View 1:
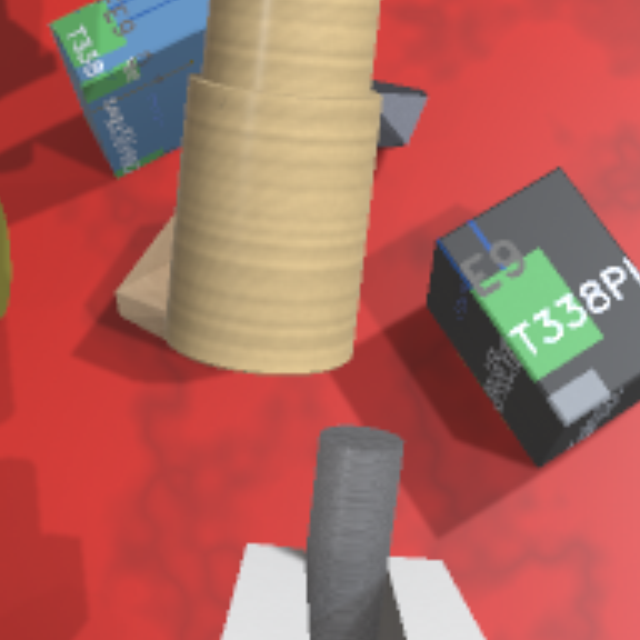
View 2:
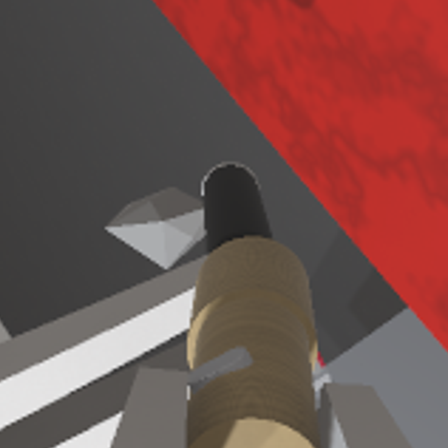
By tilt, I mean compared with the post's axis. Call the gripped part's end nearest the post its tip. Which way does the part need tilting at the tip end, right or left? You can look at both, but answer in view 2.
Left
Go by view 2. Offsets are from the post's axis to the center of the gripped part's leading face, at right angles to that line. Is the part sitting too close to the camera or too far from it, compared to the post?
Too close
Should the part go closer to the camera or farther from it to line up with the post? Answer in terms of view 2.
Farther
